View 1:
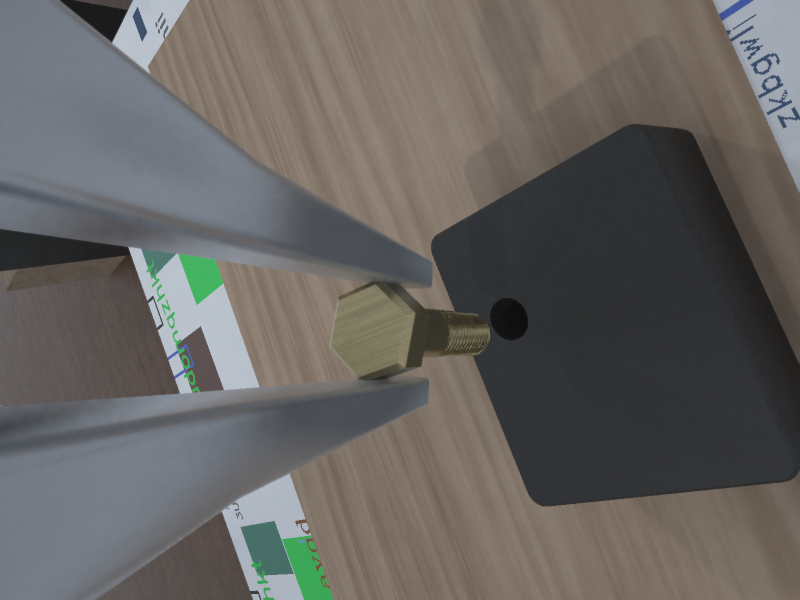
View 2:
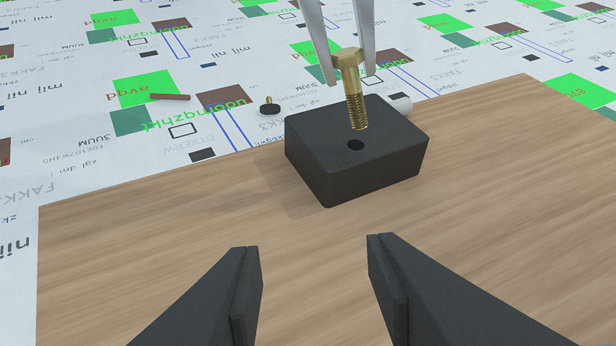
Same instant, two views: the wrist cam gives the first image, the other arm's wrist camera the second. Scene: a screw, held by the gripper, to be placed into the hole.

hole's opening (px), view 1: (508, 319)
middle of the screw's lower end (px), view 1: (471, 334)
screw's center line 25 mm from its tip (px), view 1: (430, 333)
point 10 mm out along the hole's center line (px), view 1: (490, 326)
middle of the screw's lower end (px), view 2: (360, 126)
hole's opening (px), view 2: (355, 144)
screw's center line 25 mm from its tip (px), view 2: (353, 93)
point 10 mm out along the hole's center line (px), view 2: (357, 133)
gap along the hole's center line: 17 mm
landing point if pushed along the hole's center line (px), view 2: (357, 146)
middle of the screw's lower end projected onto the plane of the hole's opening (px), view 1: (504, 321)

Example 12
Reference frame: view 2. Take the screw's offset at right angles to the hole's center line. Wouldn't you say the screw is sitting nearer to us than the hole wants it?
Yes

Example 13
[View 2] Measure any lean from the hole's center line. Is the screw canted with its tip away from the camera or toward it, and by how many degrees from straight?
Tip toward the camera, 7.2°

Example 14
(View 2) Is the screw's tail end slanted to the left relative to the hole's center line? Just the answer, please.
yes

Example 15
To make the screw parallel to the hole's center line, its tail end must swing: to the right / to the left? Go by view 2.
right
